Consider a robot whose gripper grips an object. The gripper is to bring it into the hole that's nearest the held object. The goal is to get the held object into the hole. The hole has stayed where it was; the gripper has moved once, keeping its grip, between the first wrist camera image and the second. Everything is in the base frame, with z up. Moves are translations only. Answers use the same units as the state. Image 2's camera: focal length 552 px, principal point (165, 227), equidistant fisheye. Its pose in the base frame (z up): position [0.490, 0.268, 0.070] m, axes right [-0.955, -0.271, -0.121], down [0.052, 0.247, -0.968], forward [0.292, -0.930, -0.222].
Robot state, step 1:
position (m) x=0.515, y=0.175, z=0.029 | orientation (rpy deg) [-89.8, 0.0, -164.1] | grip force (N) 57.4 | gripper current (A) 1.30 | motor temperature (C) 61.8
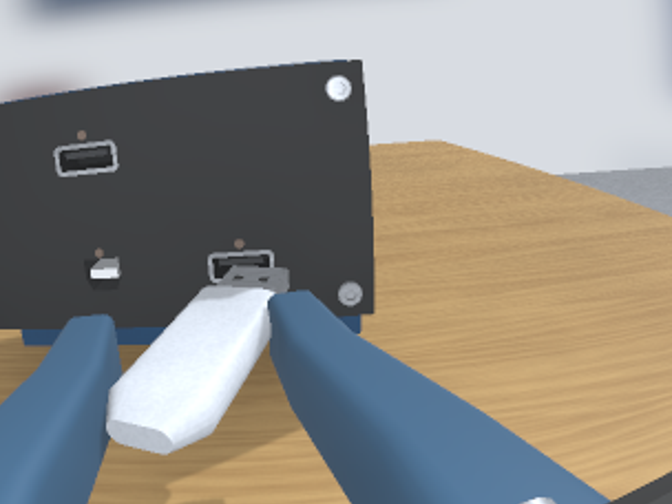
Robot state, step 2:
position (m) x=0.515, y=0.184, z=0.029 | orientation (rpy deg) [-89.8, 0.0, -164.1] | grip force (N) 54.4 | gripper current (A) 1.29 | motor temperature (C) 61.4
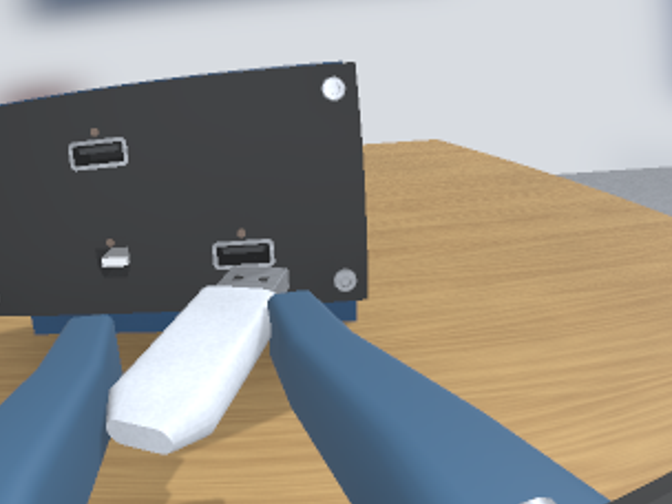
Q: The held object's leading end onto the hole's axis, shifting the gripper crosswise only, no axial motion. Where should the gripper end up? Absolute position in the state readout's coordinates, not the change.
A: x=0.519, y=0.184, z=0.030
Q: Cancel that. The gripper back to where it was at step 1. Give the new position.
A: x=0.515, y=0.175, z=0.029
